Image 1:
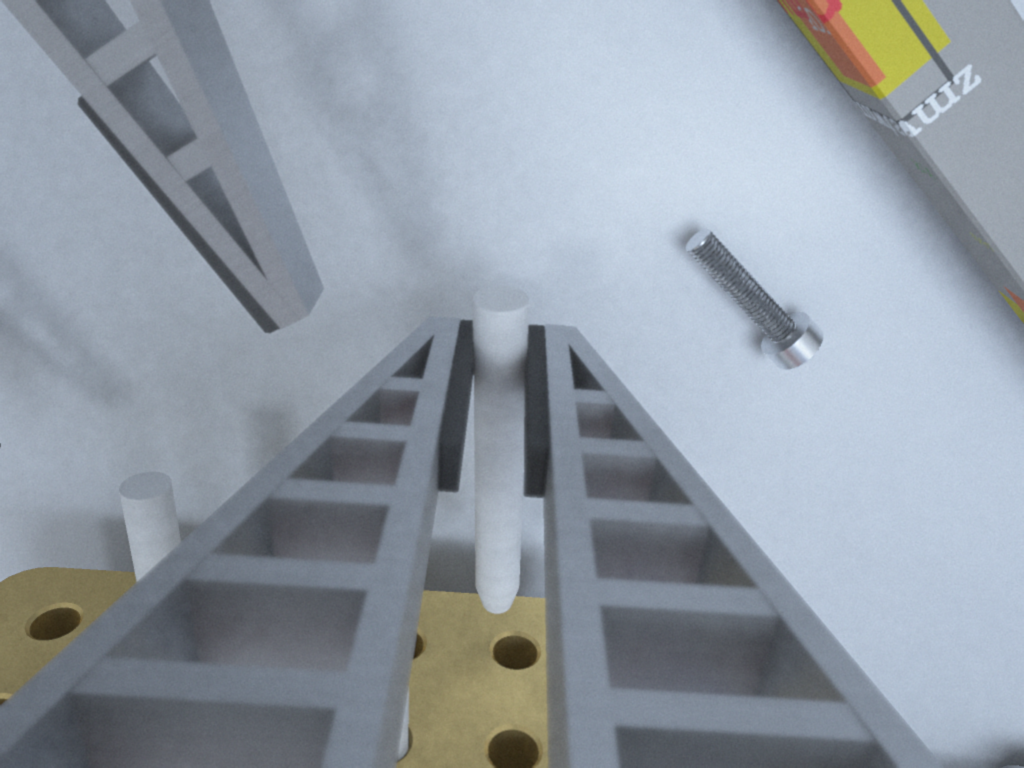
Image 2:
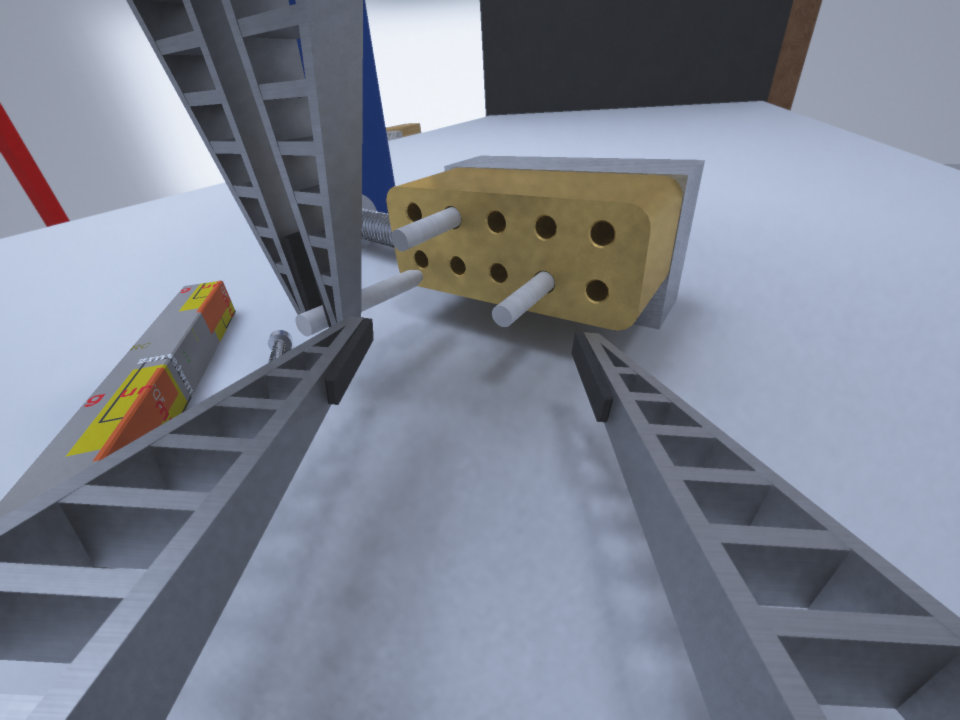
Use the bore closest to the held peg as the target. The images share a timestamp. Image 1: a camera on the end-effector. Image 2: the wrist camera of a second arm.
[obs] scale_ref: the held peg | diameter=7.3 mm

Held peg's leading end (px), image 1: (497, 601)
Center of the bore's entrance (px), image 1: (515, 649)
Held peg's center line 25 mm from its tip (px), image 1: (498, 490)
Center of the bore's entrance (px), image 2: (420, 259)
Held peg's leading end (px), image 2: (418, 275)
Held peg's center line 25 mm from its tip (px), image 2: (376, 293)
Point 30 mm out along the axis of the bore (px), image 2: (369, 285)
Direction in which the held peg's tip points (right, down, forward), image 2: [0.52, -0.41, 0.75]
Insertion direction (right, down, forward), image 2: [0.55, -0.48, 0.68]
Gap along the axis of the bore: 6.5 mm
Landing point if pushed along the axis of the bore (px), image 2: (428, 270)
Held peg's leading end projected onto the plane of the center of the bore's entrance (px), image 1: (495, 629)

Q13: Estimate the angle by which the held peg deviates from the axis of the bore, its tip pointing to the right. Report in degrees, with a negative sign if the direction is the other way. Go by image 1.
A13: 2

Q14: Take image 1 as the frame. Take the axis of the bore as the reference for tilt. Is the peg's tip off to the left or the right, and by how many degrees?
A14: The right, 2°

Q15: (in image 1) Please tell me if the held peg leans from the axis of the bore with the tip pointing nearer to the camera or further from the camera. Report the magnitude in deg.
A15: 5 deg further

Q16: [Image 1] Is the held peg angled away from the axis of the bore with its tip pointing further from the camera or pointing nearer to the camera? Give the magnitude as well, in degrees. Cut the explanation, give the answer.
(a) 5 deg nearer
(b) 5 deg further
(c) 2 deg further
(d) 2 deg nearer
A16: b

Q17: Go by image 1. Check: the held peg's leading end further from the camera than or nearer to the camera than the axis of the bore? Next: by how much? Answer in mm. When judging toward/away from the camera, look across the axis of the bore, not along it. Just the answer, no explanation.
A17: 4.1 mm further

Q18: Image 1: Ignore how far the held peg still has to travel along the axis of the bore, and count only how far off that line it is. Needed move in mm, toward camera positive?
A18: 4.1 mm

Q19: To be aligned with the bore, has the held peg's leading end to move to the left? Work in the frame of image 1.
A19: No

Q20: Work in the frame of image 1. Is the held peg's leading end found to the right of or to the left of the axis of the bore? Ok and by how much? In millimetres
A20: 3.8 mm left
